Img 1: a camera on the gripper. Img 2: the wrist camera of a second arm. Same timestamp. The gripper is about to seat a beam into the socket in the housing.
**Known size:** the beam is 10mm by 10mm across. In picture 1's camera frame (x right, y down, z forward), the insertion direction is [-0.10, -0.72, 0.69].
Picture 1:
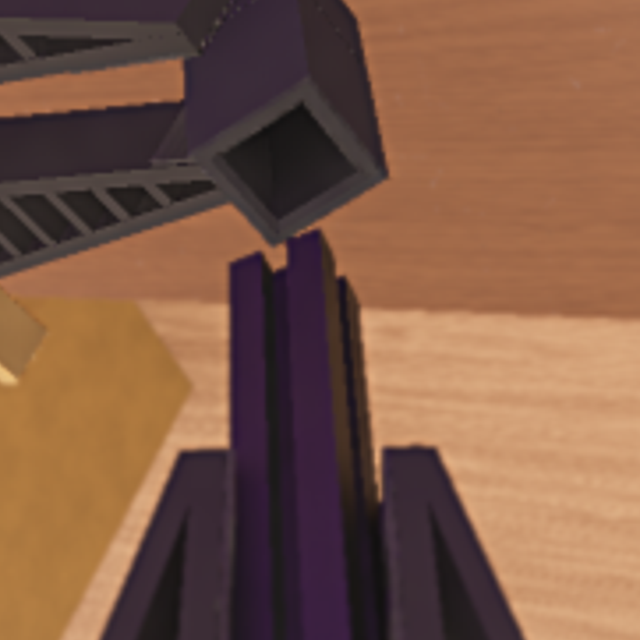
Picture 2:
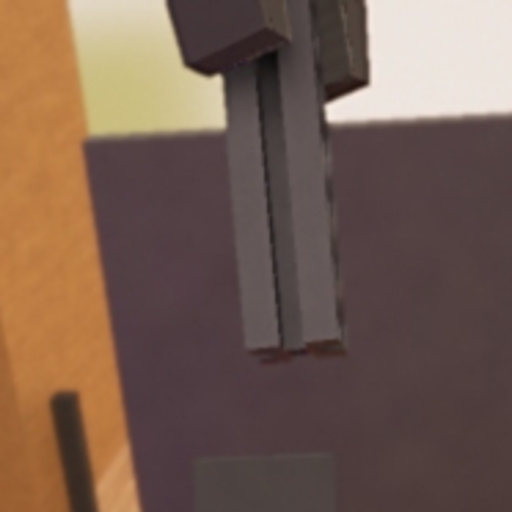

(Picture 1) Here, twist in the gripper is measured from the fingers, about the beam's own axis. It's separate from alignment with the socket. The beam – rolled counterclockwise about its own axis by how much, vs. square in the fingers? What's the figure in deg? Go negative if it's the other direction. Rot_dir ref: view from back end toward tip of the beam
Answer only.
24

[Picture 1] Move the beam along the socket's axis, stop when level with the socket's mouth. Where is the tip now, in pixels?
(285, 213)

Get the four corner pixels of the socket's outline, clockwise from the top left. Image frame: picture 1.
(220, 159), (303, 107), (359, 176), (278, 225)

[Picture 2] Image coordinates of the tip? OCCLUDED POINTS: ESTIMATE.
(298, 352)

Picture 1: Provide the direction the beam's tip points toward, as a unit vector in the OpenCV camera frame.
[-0.05, -0.70, 0.71]

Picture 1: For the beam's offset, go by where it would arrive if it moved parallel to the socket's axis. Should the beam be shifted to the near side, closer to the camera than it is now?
Yes

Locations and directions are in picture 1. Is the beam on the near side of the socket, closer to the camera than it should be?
No

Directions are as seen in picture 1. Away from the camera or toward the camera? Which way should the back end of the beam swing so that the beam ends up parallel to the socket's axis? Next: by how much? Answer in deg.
Away, 2°

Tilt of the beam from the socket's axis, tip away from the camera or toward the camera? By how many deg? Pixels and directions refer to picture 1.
Away, 2°

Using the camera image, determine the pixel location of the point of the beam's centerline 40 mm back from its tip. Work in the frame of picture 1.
(309, 571)

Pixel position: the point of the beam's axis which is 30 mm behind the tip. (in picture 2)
(274, 78)

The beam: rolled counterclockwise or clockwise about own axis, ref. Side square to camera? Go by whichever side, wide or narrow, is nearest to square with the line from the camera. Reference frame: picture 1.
Counterclockwise

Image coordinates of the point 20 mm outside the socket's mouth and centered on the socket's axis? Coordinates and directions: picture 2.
(257, 287)

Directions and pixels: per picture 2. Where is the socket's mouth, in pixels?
(264, 463)

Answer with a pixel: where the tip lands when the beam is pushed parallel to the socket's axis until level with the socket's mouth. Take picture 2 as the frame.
(303, 458)

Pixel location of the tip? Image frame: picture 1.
(294, 282)

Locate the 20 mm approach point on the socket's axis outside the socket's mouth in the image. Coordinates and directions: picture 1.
(306, 289)

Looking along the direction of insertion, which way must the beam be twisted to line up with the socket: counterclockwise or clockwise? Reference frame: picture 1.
counterclockwise

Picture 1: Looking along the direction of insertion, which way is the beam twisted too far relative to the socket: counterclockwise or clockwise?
clockwise

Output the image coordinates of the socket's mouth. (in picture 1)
(290, 168)

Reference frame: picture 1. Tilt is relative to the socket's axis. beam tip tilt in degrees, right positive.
2

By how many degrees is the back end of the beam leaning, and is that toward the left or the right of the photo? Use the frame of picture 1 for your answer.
2°, toward the left.

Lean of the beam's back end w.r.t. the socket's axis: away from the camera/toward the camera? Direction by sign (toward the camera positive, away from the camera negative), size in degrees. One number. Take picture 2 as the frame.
1
